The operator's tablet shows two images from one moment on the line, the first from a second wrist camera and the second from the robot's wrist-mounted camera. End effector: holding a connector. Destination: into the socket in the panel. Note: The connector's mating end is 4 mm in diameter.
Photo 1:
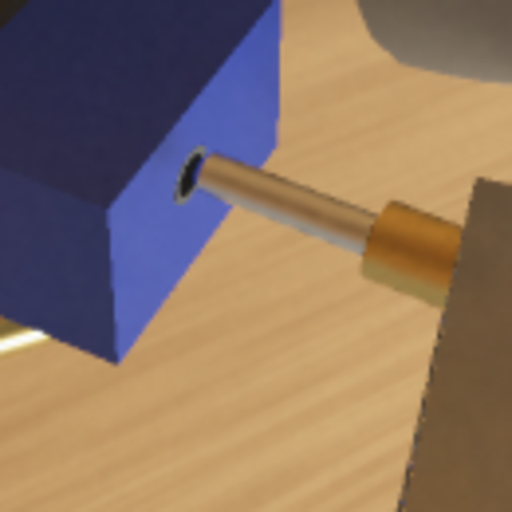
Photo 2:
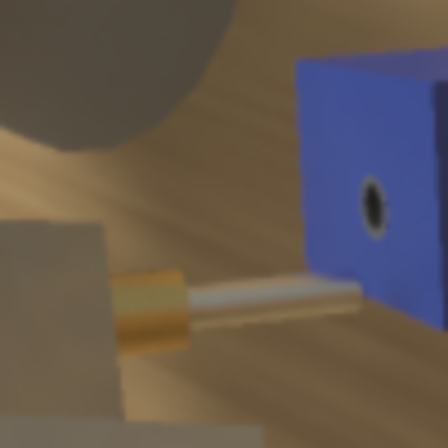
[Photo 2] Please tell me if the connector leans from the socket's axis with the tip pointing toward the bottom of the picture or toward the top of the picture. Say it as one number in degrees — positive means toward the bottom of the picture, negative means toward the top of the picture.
0
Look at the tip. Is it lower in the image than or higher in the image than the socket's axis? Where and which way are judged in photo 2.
Lower
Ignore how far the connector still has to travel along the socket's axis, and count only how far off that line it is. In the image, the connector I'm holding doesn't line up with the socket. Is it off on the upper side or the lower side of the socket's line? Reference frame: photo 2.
lower
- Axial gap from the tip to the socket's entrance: 3.8 mm
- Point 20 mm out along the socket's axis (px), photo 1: (377, 248)
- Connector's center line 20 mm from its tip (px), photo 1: (399, 246)
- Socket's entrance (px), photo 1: (190, 175)
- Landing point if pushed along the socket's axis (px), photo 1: (166, 155)
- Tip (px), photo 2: (359, 289)
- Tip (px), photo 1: (202, 169)
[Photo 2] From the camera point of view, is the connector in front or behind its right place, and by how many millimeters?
In front, 2.8 mm
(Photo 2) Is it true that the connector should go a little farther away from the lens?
Yes
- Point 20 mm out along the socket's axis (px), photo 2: (178, 227)
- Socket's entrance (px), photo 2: (373, 207)
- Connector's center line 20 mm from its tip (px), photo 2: (157, 310)
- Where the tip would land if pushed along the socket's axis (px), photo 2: (396, 285)
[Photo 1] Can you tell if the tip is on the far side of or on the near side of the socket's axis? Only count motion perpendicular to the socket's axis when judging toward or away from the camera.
Near side
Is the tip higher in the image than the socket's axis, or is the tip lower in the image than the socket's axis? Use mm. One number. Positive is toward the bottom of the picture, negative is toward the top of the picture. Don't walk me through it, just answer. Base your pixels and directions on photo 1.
-0.9
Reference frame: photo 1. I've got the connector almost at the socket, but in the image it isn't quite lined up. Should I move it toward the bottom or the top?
bottom
